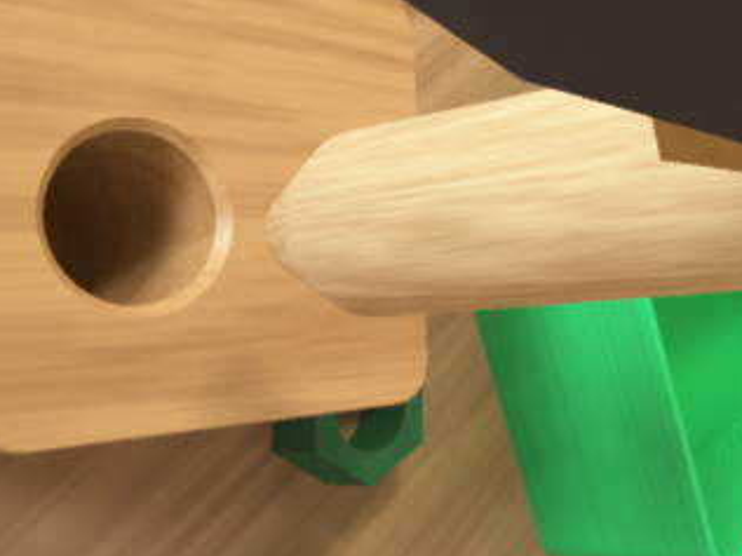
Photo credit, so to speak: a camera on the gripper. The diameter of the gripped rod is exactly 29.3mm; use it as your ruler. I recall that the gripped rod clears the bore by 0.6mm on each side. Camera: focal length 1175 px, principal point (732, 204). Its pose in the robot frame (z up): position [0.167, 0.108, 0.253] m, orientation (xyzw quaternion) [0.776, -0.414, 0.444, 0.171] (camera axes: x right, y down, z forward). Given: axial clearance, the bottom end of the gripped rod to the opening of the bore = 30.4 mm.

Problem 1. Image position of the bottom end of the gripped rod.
(302, 232)
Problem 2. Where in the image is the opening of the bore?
(141, 216)
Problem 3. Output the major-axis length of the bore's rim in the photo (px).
180
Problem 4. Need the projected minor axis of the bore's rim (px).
170
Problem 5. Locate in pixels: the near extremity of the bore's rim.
(50, 229)
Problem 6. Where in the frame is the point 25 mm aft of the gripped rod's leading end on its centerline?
(406, 218)
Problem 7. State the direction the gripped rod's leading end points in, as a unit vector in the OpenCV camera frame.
[-0.83, 0.10, 0.55]
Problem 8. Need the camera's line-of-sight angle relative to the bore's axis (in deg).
30
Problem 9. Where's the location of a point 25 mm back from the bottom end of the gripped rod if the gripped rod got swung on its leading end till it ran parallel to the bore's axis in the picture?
(406, 218)
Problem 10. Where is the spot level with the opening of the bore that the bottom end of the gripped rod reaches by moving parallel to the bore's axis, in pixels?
(193, 248)
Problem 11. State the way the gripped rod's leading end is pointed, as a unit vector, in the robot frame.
[0.00, 0.00, -1.00]
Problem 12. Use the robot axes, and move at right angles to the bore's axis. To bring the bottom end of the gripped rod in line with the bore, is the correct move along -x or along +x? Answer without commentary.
-x
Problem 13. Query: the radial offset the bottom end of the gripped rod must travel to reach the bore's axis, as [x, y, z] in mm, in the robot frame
[-1.0, 10.8, 0.0]
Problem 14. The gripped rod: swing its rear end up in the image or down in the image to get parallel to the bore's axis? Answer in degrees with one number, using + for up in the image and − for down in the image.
0
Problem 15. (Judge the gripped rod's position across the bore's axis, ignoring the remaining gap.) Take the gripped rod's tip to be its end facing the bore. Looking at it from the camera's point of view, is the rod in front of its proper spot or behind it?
behind
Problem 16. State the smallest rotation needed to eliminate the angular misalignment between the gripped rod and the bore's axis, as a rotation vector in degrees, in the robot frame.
[0, 0, 0]
